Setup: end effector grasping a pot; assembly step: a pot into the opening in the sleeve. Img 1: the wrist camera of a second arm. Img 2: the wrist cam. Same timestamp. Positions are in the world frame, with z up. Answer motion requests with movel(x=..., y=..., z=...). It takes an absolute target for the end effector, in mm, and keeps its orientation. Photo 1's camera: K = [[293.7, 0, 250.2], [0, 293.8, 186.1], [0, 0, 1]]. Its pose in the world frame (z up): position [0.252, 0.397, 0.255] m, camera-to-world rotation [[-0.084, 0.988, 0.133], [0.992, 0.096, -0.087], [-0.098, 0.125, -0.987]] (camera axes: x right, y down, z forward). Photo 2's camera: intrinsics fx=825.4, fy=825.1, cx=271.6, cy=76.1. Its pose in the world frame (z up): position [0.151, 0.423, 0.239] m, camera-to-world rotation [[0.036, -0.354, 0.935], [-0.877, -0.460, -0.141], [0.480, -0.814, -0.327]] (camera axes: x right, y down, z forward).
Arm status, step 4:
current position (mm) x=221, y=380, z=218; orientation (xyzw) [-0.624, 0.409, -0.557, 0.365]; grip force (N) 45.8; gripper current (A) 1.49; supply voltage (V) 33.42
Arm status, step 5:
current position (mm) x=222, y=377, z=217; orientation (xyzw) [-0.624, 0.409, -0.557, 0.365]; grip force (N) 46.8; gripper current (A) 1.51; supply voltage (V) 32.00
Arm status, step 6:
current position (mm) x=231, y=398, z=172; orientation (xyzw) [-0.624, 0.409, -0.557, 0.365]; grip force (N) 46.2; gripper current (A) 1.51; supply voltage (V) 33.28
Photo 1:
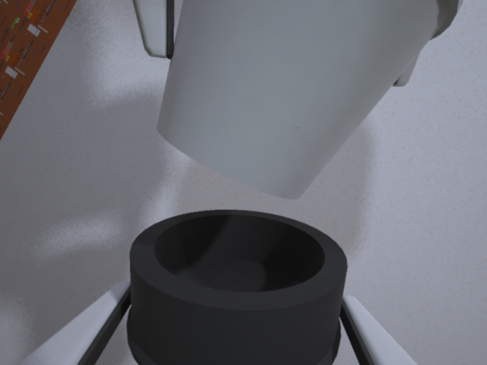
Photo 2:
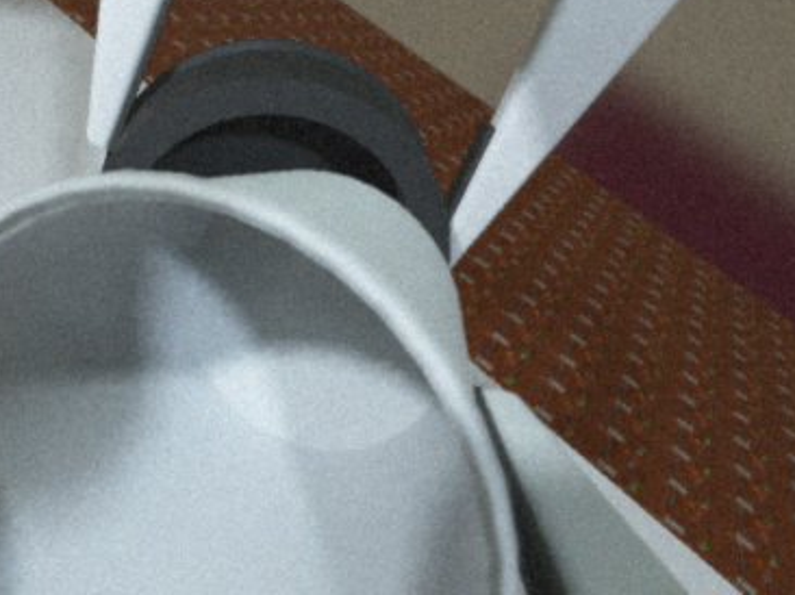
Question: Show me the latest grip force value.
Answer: 46.2 N
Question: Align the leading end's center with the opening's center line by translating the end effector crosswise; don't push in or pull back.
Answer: movel(x=230, y=401, z=164)
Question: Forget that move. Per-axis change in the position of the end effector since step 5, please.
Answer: x=9, y=21, z=-45
